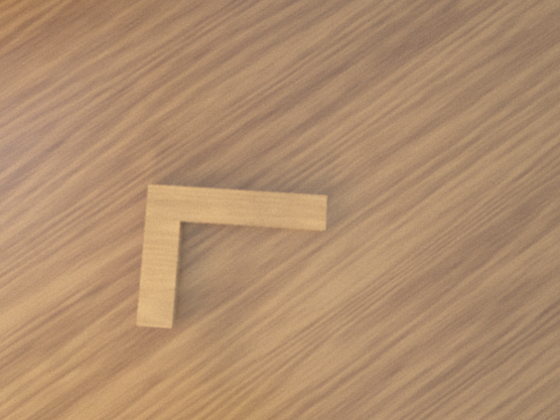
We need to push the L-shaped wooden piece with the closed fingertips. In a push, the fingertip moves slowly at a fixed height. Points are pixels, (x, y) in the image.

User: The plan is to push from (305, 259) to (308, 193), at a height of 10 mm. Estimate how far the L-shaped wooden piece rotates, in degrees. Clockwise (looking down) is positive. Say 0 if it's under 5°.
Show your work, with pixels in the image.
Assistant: In the image, it goes mostly up.
The center of mass is at (208, 231).
The push's line passes right of the center of mass.
Pushing up, right of the center of mass, turns it counterclockwise.
Answer: -21
